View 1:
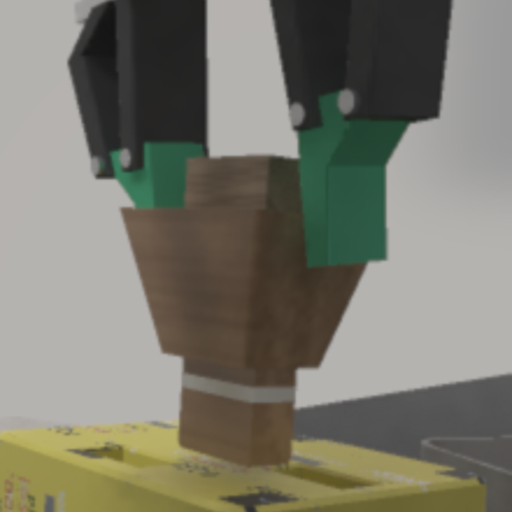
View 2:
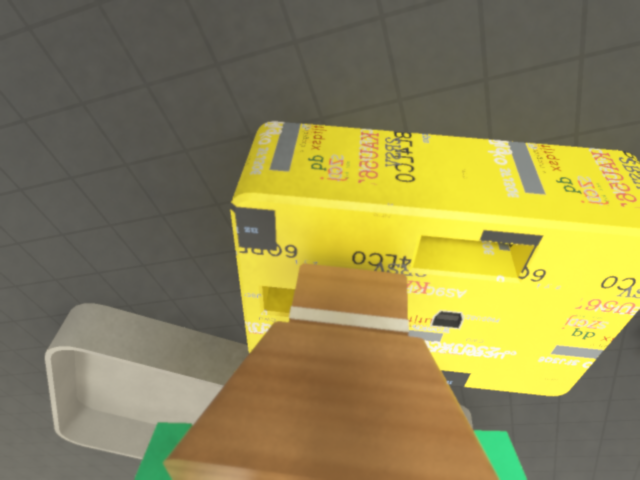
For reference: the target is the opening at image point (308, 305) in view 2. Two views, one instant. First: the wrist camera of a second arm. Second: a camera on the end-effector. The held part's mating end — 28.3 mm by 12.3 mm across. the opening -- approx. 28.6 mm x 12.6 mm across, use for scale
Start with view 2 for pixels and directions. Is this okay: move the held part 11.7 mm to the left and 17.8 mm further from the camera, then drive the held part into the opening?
Yes. It's already straight, so go ahead.
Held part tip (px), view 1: [232, 455]
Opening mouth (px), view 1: [321, 475]
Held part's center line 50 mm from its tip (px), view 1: [246, 243]
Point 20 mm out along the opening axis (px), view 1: [325, 392]
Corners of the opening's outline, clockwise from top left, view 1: [263, 467], [302, 463], [381, 483], [341, 488]
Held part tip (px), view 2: [351, 282]
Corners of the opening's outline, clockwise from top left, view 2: [261, 287], [356, 297], [353, 322], [263, 312]
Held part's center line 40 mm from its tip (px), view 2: [338, 427]
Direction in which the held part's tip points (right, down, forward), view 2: [0.12, -0.70, 0.70]
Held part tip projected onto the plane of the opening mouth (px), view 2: [352, 271]
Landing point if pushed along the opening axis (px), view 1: [231, 473]

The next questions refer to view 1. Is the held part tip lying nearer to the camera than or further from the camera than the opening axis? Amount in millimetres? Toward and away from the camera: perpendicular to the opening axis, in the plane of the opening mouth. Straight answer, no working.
Nearer, 1.8 mm

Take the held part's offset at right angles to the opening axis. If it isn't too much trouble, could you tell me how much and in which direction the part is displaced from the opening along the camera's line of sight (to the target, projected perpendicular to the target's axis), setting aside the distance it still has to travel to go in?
1.8 mm toward the camera
